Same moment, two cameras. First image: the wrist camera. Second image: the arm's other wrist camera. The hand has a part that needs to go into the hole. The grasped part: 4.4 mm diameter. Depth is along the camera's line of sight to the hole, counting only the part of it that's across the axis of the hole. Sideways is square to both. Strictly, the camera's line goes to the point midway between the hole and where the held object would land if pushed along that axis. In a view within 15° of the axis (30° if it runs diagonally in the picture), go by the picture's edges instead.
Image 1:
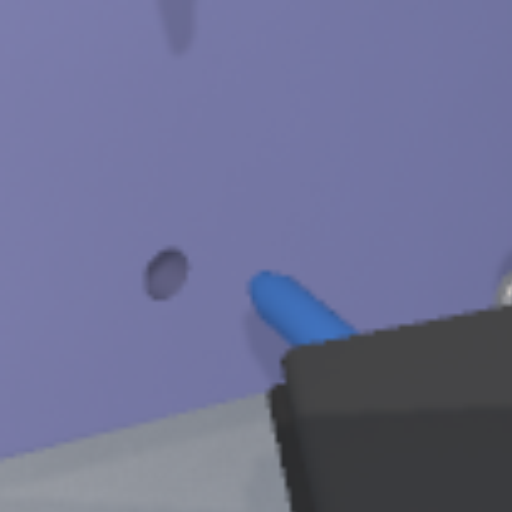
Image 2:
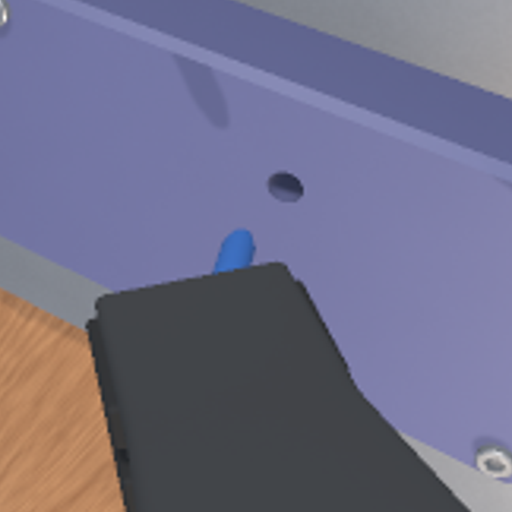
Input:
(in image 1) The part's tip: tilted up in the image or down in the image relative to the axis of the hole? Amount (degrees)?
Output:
9 deg up

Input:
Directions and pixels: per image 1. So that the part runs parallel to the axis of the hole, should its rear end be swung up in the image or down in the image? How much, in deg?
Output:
9 deg up

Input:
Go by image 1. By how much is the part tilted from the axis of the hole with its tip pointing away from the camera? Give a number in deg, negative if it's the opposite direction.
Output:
5

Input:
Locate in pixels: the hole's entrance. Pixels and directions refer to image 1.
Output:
(166, 274)

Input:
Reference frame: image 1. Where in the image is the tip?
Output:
(261, 285)

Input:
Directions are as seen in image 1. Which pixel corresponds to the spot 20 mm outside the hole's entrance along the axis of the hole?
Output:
(317, 358)

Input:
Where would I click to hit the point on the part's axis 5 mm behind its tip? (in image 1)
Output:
(293, 312)

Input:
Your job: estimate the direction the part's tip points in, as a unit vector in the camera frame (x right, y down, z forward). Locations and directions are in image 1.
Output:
[-0.41, -0.39, 0.83]

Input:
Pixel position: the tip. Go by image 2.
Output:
(242, 236)

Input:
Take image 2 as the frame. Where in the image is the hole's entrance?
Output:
(285, 187)

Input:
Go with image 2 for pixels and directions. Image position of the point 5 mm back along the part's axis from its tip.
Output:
(235, 257)

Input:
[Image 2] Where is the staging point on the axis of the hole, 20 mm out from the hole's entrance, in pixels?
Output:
(235, 269)

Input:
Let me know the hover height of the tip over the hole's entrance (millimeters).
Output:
10.6

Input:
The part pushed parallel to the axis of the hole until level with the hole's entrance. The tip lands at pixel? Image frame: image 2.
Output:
(267, 196)

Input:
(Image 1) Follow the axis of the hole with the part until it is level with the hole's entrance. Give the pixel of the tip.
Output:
(185, 244)
